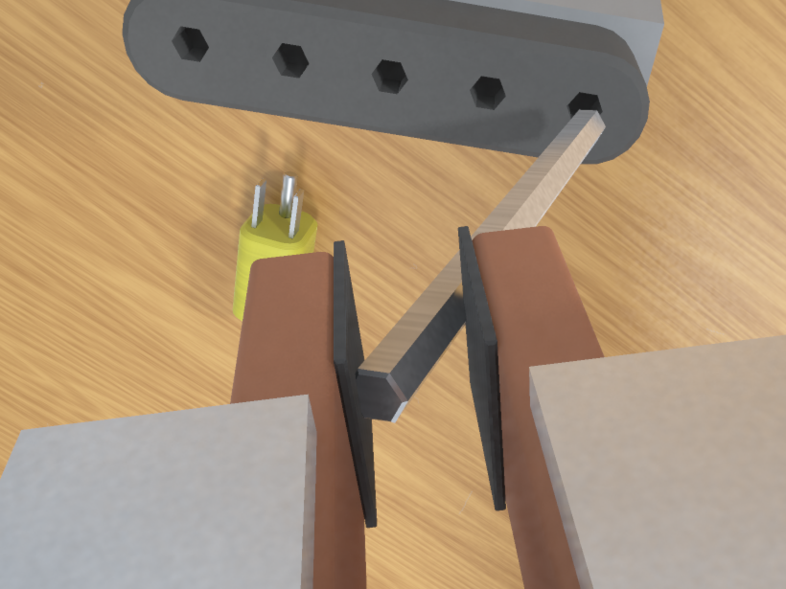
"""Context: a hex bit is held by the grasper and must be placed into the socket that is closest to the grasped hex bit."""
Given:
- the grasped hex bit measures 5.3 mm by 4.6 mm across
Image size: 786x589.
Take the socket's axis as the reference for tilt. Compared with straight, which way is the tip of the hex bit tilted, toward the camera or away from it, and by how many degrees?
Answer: Away from the camera, 8.5°
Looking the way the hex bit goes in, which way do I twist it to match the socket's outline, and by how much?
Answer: Clockwise, 12.6°
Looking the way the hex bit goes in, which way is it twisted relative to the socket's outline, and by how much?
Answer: Counterclockwise, 12.6°
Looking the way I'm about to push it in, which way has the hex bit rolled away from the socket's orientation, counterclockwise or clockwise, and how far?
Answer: Counterclockwise, 12.6°.
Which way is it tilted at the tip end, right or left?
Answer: right
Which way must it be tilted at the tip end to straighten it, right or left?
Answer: left
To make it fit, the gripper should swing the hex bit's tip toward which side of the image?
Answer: Left
